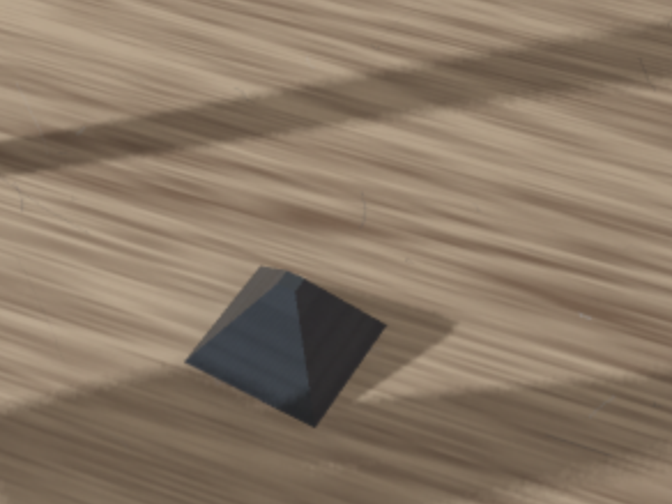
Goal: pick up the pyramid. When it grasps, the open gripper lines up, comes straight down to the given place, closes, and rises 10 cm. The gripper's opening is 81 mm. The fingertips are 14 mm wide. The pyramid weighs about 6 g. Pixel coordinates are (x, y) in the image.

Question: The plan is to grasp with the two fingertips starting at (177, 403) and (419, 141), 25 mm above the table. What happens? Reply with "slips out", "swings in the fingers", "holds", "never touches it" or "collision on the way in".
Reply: never touches it
